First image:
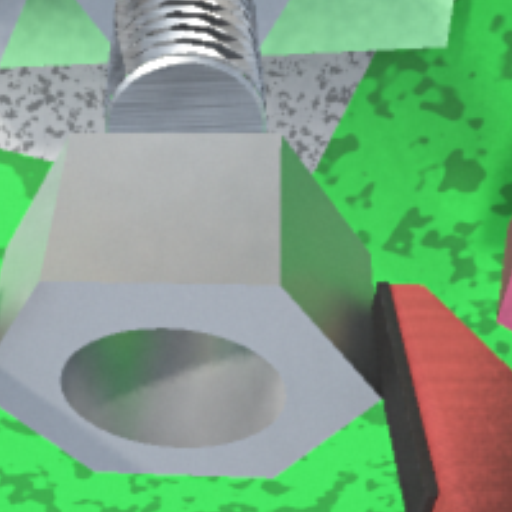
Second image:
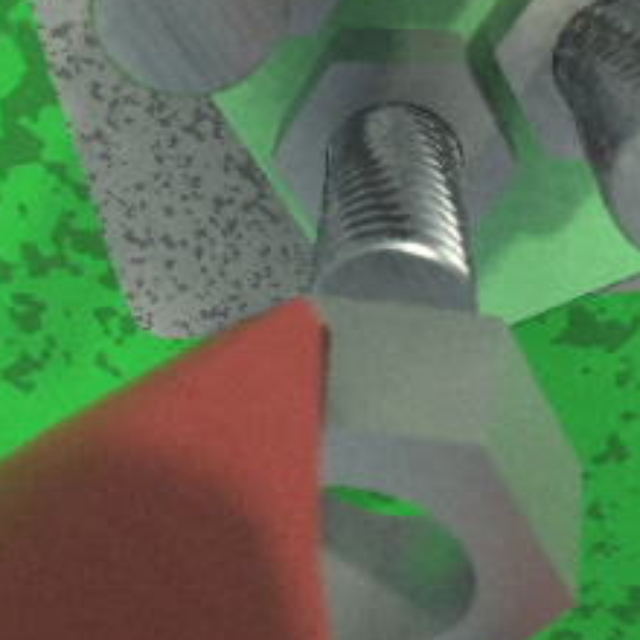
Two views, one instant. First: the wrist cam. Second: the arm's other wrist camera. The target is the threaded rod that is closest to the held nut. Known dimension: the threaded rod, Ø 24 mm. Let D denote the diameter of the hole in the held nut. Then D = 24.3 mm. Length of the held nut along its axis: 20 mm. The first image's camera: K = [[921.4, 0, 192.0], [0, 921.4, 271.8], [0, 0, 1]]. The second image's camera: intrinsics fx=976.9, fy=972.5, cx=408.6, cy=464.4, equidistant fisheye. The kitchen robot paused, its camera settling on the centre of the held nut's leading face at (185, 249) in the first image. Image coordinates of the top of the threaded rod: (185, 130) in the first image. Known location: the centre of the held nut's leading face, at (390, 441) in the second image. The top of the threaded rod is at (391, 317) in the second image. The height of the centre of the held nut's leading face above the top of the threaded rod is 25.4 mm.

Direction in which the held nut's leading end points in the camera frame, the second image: [0.15, -0.67, 0.73]
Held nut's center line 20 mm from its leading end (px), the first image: (173, 390)
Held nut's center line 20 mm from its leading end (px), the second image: (356, 571)
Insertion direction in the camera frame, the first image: [-0.01, -0.68, 0.73]
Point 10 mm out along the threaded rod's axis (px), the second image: (390, 362)
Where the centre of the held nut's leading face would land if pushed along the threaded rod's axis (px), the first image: (185, 129)
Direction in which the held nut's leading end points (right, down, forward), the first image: [0.06, -0.78, 0.62]
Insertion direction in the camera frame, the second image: [0.00, -0.68, 0.73]
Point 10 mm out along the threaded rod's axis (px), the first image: (185, 173)
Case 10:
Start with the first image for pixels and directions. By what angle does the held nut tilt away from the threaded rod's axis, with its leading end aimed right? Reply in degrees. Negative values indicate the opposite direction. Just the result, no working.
+4
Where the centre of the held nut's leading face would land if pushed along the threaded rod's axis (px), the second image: (392, 317)
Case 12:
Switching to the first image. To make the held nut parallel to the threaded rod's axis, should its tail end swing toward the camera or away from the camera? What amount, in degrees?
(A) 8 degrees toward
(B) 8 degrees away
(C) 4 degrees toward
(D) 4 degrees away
A
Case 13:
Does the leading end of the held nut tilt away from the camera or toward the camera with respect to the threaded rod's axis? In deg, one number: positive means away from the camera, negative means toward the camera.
-8
